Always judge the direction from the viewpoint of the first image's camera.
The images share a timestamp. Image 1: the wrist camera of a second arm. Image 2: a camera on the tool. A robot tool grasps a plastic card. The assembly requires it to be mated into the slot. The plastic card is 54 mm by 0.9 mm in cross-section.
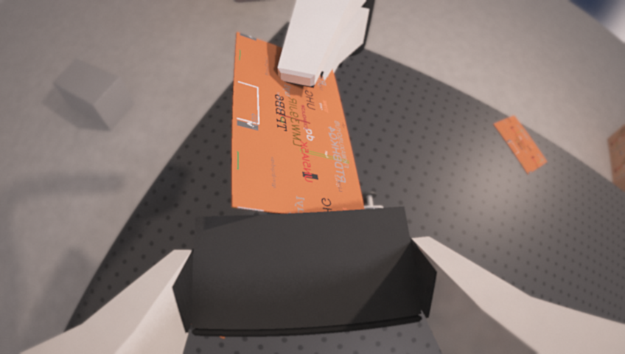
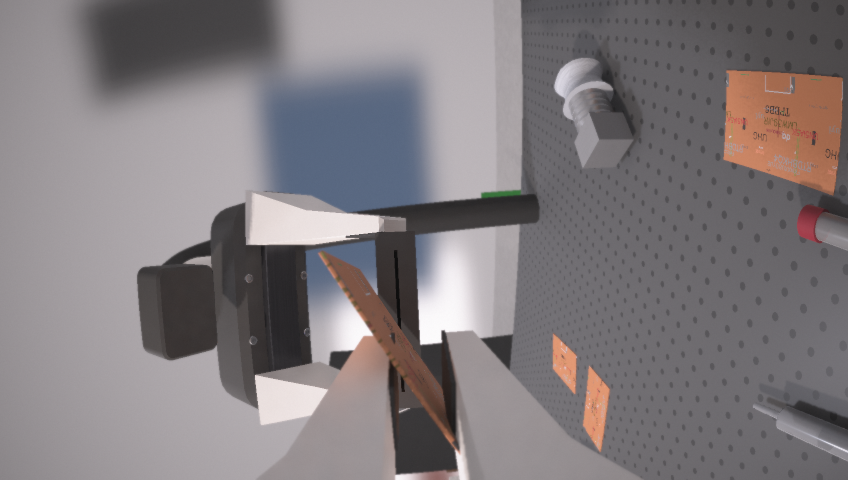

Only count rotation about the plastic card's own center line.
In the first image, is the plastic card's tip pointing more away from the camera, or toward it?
Toward
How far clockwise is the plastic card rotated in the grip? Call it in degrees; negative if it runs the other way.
31
